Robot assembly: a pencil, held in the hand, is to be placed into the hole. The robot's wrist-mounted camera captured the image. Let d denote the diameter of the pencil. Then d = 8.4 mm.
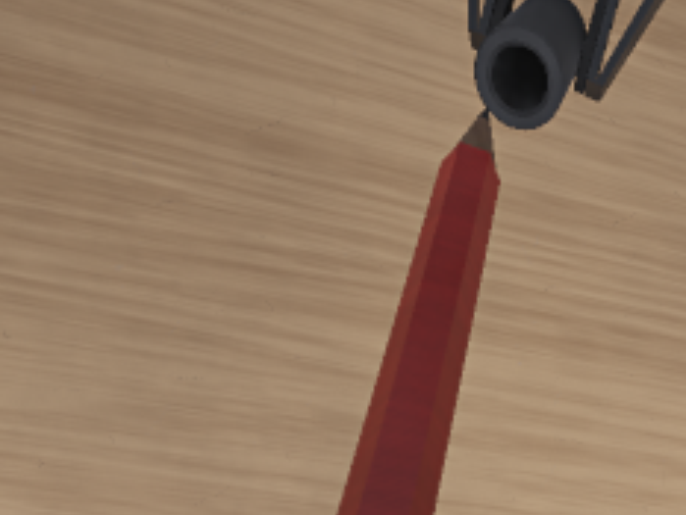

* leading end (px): [486, 111]
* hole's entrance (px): [518, 79]
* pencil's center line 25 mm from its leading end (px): [465, 194]
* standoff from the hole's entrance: 7 mm
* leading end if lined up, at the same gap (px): [511, 89]
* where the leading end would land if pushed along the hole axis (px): [493, 101]
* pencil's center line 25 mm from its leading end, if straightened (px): [449, 159]
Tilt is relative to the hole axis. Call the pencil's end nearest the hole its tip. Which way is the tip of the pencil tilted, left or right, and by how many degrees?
Left, 3 degrees
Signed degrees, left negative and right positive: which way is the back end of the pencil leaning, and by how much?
+3°
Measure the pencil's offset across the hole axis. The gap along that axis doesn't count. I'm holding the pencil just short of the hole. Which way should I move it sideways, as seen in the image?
Right.
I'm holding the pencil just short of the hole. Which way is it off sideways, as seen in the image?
Left.
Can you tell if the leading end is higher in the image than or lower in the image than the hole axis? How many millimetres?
3 mm lower
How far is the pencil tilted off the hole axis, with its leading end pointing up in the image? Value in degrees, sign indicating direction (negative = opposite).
+10
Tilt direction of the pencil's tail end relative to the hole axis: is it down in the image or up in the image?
down
